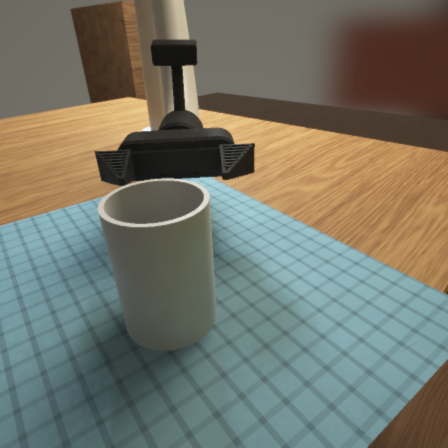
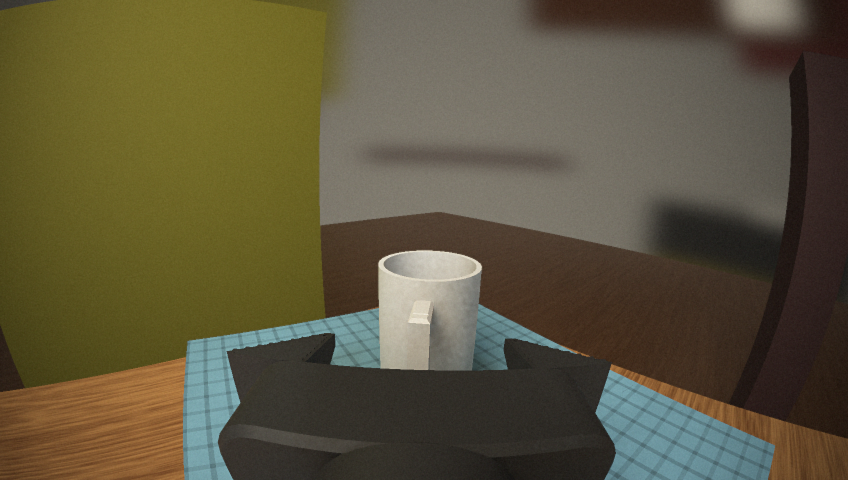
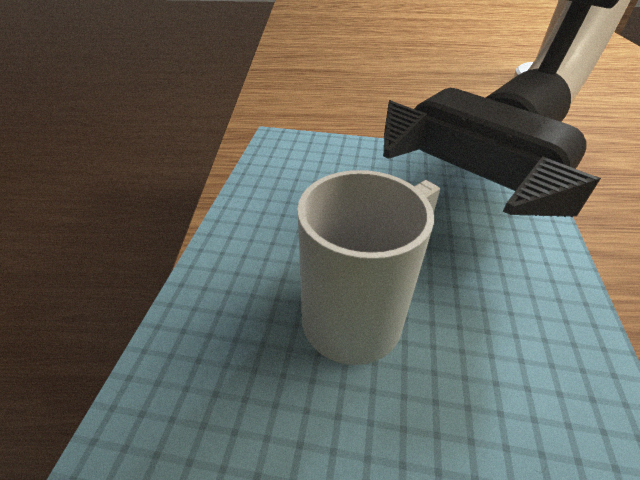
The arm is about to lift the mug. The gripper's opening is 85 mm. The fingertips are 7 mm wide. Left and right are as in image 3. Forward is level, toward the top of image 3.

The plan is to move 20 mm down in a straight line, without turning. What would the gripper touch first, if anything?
Nothing
